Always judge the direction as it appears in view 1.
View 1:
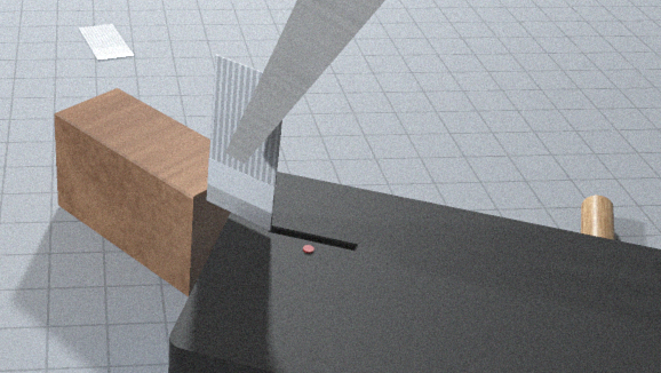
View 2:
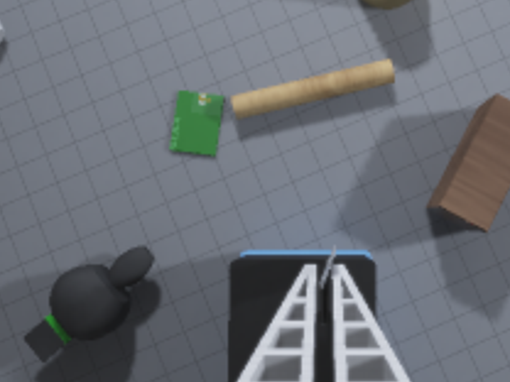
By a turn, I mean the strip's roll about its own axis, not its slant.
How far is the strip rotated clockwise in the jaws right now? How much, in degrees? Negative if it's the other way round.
20
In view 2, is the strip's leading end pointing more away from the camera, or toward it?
Away
